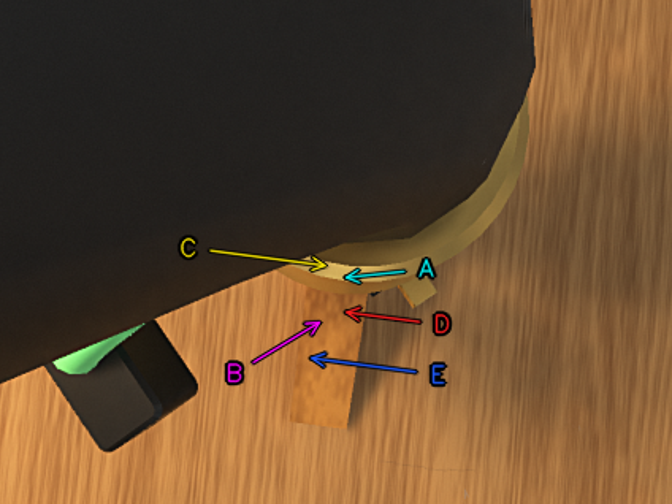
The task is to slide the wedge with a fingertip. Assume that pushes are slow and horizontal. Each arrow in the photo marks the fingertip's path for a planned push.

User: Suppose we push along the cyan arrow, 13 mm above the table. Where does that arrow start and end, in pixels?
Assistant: From [404, 271] to [346, 277]

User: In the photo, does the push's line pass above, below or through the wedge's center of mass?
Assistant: Above it

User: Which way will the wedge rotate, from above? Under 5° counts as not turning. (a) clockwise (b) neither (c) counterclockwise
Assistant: c
